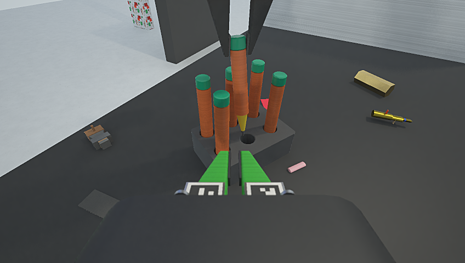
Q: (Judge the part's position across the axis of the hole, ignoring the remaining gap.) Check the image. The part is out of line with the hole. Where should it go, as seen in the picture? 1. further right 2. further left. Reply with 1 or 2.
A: 1
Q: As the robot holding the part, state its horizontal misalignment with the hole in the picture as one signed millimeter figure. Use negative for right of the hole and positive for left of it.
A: +6 mm
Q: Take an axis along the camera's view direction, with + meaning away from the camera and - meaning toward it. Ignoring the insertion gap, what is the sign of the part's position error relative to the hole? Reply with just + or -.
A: -
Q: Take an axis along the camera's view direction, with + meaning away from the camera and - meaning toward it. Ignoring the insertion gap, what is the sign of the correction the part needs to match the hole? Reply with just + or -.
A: +
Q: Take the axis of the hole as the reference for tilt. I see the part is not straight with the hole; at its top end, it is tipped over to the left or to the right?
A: It is tipped to the left.
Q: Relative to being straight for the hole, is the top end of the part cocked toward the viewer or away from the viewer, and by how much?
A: Away from the viewer, 7.5°
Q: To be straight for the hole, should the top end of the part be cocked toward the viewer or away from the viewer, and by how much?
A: Toward the viewer, 7.5°
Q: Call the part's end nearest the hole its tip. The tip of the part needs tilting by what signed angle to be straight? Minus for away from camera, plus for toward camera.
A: -7.5°
